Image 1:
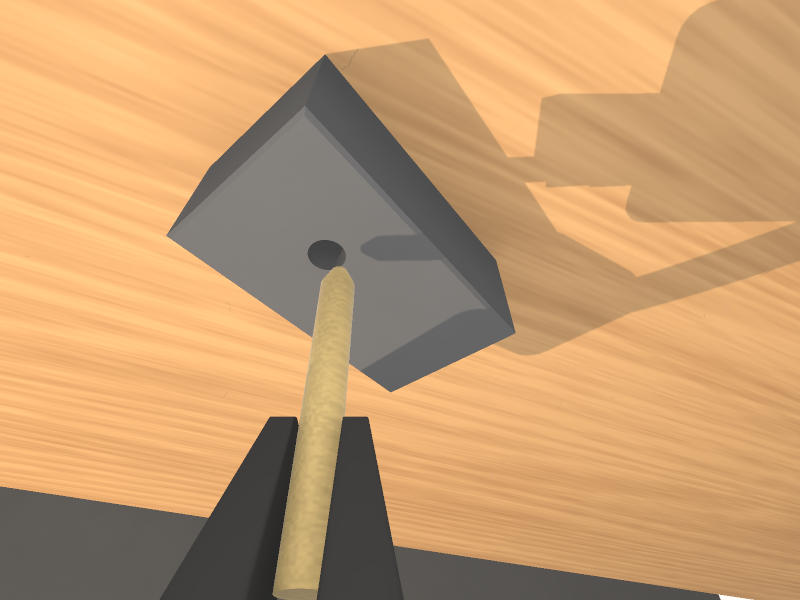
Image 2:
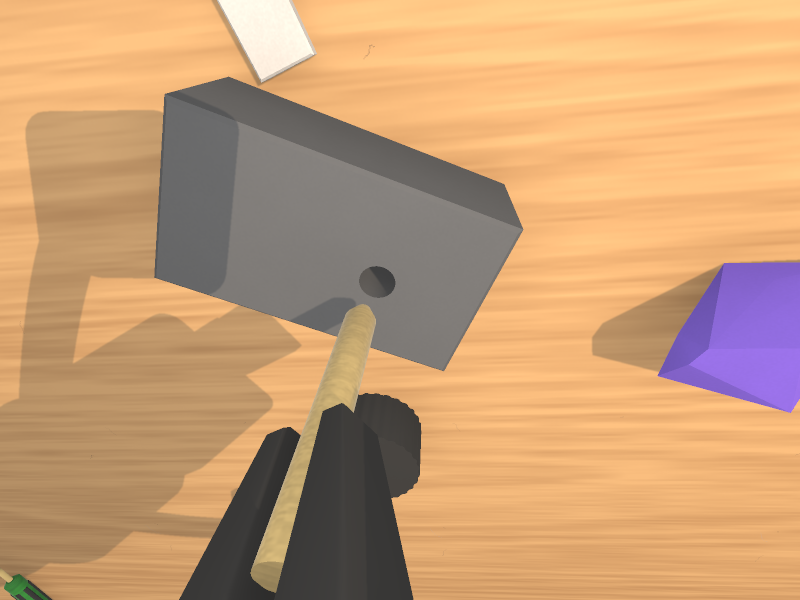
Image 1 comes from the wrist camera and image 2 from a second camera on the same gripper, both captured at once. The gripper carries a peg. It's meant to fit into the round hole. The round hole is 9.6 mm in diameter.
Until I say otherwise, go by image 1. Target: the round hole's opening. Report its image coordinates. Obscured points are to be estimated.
(326, 255)

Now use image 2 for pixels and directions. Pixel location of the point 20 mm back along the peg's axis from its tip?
(347, 360)

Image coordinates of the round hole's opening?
(377, 282)

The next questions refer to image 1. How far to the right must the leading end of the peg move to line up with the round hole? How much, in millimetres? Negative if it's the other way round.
-3.6

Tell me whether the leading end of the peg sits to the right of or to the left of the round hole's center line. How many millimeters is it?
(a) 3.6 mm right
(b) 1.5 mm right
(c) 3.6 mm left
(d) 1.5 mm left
a

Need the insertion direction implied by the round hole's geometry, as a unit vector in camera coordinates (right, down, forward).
[-0.01, -0.69, 0.72]

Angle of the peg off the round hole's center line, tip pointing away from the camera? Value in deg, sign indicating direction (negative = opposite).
-2

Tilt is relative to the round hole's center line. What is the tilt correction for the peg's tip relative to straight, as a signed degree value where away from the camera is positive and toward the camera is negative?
+2°

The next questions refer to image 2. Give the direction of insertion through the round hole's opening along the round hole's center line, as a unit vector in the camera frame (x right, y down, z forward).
[0.07, -0.54, 0.84]

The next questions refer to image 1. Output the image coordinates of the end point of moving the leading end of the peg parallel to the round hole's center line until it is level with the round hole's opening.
(342, 250)

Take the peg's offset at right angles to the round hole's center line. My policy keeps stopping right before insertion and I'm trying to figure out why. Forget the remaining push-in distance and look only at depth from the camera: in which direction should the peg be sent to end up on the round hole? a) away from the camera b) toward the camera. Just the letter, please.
a

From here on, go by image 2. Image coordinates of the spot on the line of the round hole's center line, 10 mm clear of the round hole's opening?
(372, 303)

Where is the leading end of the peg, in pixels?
(363, 310)

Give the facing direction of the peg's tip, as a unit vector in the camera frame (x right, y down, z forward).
[0.09, -0.51, 0.86]

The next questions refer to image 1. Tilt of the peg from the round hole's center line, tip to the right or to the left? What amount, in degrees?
1° left

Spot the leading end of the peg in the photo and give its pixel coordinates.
(339, 272)

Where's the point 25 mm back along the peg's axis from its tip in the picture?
(329, 359)

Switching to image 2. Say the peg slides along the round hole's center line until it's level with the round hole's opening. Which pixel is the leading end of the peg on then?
(367, 293)
